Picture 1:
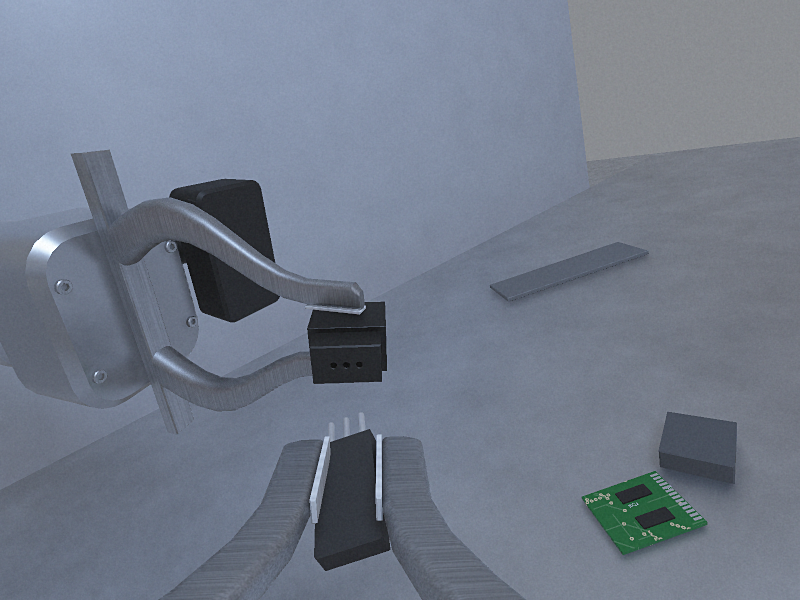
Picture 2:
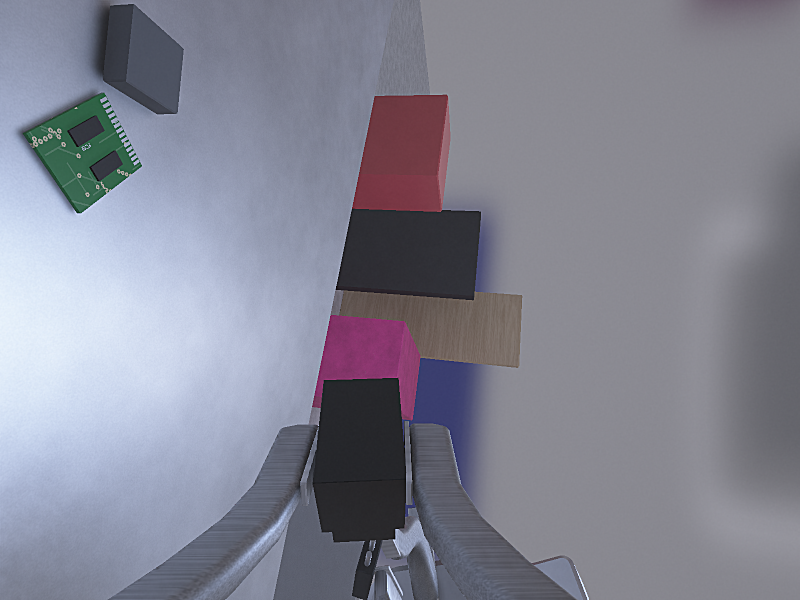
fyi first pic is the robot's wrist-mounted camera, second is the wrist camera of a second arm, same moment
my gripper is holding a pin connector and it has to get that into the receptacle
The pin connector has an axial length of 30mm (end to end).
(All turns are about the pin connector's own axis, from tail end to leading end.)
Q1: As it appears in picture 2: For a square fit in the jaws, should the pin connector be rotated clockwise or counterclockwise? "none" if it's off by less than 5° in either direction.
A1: Counterclockwise
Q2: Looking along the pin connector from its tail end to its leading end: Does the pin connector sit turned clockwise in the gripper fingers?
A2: No
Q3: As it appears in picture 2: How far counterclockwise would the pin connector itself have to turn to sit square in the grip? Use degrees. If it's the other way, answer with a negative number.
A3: +17
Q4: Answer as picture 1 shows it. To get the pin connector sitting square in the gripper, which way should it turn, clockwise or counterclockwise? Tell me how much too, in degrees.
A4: 17° clockwise
